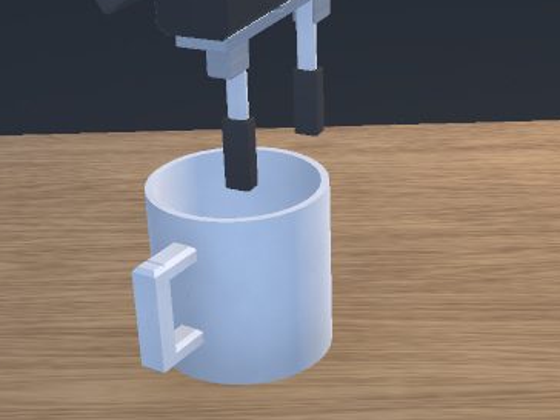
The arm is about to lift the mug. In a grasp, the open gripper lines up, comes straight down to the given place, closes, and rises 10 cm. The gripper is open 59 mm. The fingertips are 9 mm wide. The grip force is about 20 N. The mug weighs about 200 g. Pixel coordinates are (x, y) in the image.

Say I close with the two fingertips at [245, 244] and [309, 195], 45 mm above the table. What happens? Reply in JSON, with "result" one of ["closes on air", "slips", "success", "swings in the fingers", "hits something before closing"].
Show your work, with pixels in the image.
Way in: clear.
The fingers overlap it by 33 mm from their tips.
Width at the pads: 4 mm
Once gripped, the pads press on it head-on.
Weight: about 200 g
Center of mass: [234, 280], 44 mm horizontally from the middle of where it's gripped
The pads can hold that.
Answer: {"result": "success"}
